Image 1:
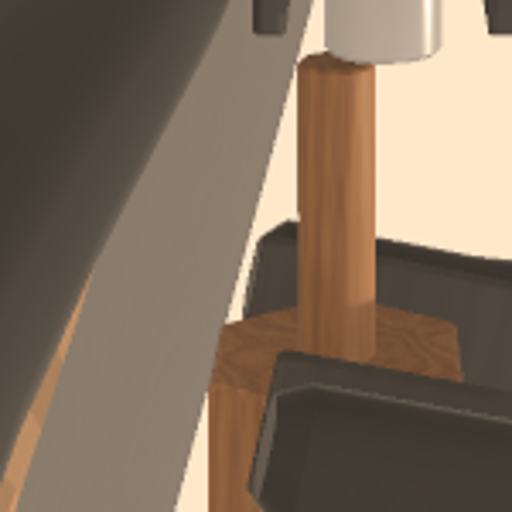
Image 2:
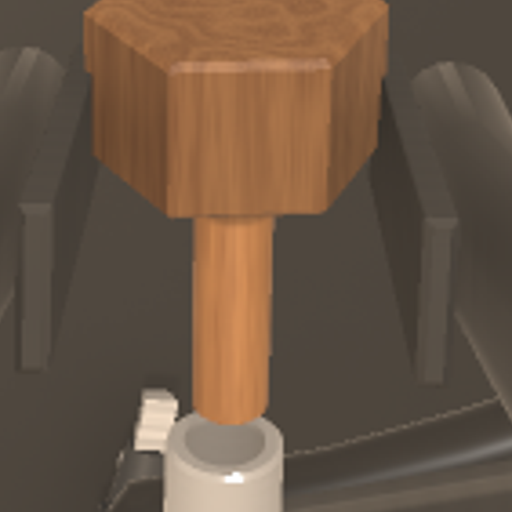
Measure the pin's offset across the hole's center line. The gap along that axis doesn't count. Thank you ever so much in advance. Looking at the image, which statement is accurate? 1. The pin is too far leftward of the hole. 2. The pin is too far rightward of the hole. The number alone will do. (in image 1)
1
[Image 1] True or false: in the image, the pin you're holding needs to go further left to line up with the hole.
False
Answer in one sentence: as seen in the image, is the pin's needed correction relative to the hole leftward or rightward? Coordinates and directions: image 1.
Its needed correction is rightward.
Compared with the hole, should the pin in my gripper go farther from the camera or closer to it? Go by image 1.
It should go farther from the camera.
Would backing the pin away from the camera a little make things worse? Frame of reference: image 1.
No
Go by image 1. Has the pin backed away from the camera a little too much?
No
